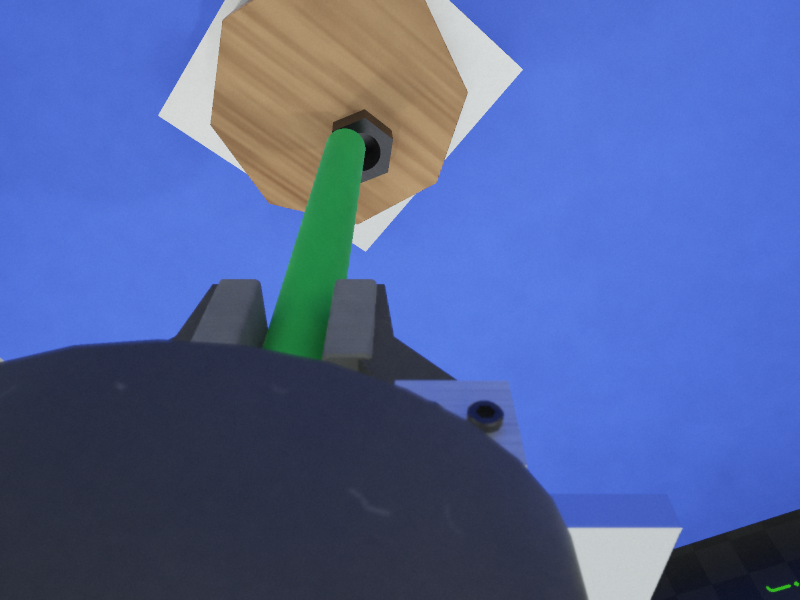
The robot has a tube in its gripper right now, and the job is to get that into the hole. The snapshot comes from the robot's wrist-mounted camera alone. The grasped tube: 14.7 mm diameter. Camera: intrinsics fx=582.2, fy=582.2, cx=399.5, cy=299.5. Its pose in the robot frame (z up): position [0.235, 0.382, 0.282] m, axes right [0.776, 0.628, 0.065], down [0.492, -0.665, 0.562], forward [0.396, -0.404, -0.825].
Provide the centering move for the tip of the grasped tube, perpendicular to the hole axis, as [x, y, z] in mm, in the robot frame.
[8.1, -1.1, 0.0]
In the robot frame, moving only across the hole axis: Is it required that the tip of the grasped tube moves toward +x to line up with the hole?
yes
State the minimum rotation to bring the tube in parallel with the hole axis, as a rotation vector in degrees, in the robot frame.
[-2, 3, 0]
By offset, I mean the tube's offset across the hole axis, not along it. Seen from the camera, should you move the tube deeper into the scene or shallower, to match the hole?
Deeper
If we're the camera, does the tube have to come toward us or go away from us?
away from us
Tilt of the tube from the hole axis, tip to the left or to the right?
right
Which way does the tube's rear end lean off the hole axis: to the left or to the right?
left
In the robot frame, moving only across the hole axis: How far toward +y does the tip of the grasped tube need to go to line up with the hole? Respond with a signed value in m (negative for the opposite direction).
-0.0011
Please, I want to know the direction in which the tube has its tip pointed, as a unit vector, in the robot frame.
[0.05, 0.04, -1.00]
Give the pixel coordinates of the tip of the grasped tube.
(345, 148)
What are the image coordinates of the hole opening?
(360, 152)
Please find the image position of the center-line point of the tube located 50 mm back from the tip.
(332, 205)
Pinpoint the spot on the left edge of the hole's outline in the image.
(341, 151)
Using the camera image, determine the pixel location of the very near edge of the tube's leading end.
(345, 128)
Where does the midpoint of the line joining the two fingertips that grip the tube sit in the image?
(302, 321)
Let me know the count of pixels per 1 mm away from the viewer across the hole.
2.5
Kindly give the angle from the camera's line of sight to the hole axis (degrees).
20 deg
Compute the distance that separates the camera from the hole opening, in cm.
23.8 cm
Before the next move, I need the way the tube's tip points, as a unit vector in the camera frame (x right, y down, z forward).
[0.00, -0.56, 0.83]
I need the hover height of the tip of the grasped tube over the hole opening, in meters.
0.0115 m
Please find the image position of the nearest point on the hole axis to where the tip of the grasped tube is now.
(361, 163)
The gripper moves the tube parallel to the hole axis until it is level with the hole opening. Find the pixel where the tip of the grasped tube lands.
(345, 137)
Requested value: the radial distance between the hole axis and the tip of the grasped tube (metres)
0.0081 m
